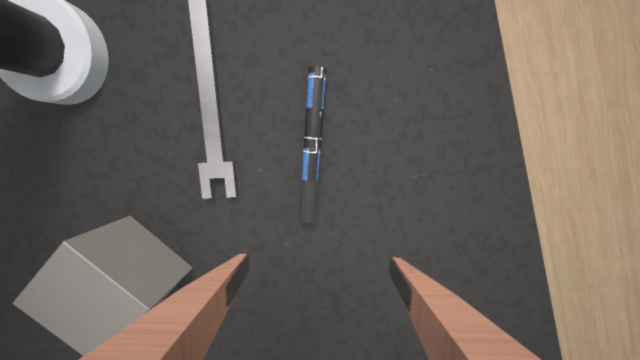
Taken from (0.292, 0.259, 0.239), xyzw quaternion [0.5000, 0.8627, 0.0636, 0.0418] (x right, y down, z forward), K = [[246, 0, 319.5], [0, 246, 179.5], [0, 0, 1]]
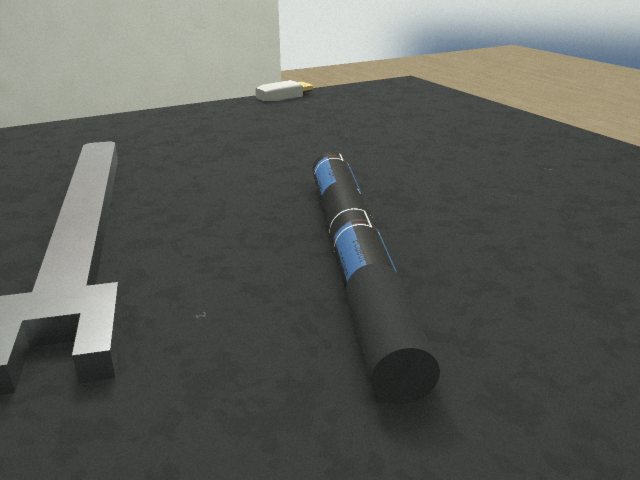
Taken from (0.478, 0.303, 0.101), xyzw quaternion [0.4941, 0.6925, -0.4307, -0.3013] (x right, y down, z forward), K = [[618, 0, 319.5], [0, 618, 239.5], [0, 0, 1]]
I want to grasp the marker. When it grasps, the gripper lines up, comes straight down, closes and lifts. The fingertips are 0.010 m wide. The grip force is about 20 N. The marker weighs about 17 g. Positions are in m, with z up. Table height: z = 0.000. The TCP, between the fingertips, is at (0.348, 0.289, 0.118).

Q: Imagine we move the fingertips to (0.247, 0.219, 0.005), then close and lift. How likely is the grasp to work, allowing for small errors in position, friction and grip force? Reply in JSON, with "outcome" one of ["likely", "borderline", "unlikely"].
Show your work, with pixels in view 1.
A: Open fingertips: (267, 75) and (348, 77)
Their height above the table: 0.005 m
Way in: clear.
The fingers overlap it by 0.011 m from their tips.
Width at the pads: 0.015 m
Once gripped, the pads press on it head-on.
Weight: about 17 g
Center of mass: (312, 148), 0.065 m horizontally from the middle of where it's gripped
The pads can hold that.
Answer: {"outcome": "likely"}
